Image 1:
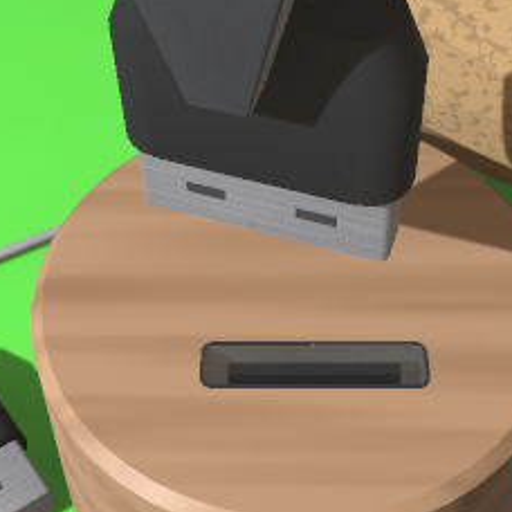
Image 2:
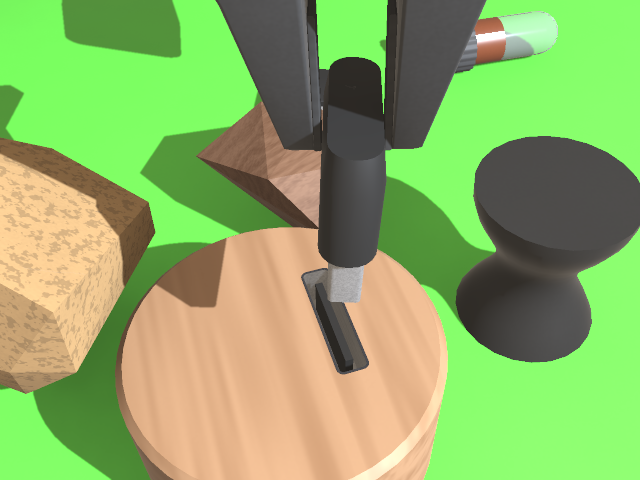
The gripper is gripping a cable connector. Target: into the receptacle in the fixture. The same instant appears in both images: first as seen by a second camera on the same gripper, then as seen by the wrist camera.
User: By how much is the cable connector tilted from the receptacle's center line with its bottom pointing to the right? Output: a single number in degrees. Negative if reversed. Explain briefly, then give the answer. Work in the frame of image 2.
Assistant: Bottom at (344, 244)
30 mm back along its center line: (354, 122)
If it were straight, that would be at (344, 122)
The difference has a component of 9.6 px to the right
At about 6.0 px/mm, that's 9.6 / 6.0 = 1.6 mm
Its top leans asin(1.6 / 30) = 3° that way, so its bottom points to the left
=> -3
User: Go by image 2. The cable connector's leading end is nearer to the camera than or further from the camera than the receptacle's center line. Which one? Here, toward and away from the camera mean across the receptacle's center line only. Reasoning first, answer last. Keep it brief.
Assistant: Image 2: bottom at (344, 244), receptacle at (333, 317)
Image 1: bottom at (270, 213), receptacle at (314, 364)
Let g be the gap along the axis, d the offset away from image 2's camera, and s the offset to the right in image 2
s ≈ 2.4 mm
In image 2 it looks 14.5 mm out along the axis: 0.6 g + 0.8 d - 0.01 s = 14.5
In image 1 it looks 17.2 mm out along the axis: 0.57 g - 0.2 d - 0.8 s = 17.2
Solving: g = 31.6 mm, d = -5.5 mm
=> nearer
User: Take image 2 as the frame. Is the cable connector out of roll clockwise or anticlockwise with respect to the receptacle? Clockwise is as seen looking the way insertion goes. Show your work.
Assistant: Across its bottom, its midline runs from (328, 243) to (359, 244)
Matched to the receptacle, that would run from (329, 247) to (358, 240)
So it's rolled about 19° clockwise
=> clockwise
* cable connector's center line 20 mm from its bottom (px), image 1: (266, 92)
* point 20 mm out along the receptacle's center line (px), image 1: (317, 271)
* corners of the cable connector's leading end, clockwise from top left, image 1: (162, 166), (400, 223), (386, 264), (143, 203)
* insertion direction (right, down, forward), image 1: [0.04, 0.67, 0.74]
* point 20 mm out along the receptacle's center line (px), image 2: (332, 261)
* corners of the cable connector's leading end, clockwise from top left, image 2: (329, 192), (358, 193), (360, 303), (327, 302)
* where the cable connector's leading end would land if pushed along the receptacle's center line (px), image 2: (343, 336)
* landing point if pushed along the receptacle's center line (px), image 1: (271, 368)
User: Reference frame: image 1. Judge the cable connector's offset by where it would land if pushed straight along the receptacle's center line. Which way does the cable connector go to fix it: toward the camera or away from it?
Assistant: Away from the camera, 0.8 mm.
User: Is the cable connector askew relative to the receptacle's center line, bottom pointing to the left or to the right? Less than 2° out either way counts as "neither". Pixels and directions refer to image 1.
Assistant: neither
